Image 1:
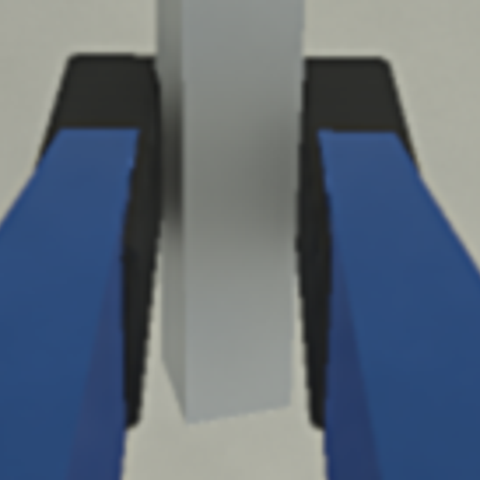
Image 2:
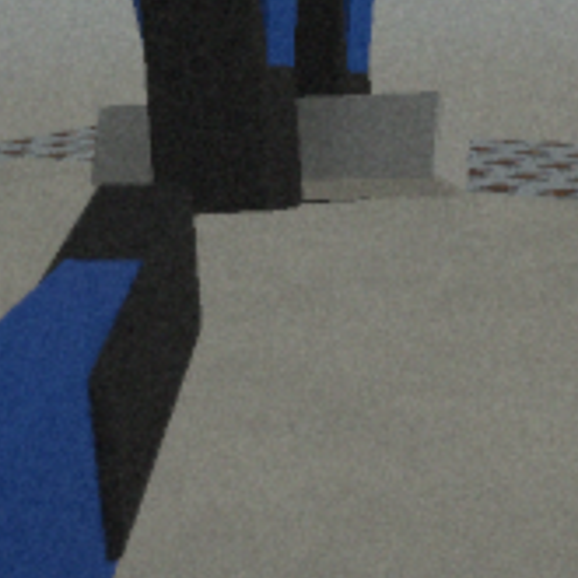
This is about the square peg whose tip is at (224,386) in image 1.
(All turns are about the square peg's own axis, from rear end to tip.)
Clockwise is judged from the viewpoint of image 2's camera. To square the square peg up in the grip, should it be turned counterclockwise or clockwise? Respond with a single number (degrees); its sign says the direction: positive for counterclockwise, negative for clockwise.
16
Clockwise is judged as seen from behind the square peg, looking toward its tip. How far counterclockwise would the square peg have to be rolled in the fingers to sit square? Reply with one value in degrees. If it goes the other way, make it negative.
-16
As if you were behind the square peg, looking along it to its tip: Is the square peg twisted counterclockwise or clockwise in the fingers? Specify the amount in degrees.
counterclockwise, 16°
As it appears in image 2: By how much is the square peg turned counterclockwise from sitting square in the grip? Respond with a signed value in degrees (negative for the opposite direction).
-16
